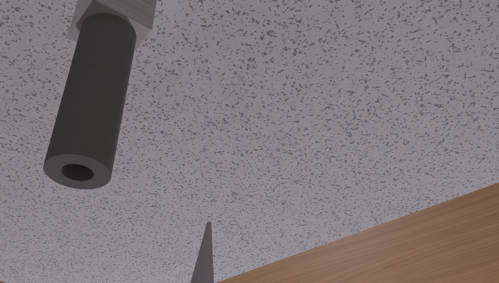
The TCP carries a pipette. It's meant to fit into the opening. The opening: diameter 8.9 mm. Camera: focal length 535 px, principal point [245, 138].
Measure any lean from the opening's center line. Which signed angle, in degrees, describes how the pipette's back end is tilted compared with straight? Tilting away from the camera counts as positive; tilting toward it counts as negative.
-33.0°

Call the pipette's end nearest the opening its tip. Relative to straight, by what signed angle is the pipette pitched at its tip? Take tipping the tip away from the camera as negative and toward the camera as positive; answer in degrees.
-33.0°

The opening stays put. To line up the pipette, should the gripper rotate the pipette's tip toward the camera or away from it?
Rotate the tip 33.0° toward the camera.

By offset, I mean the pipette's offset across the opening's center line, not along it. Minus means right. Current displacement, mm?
-38.5 mm

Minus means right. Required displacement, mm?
38.5 mm

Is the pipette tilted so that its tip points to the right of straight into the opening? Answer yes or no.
yes

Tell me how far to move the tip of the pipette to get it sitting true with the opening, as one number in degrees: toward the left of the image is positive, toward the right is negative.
6.0°

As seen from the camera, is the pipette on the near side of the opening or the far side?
far

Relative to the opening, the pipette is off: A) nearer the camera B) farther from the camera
B
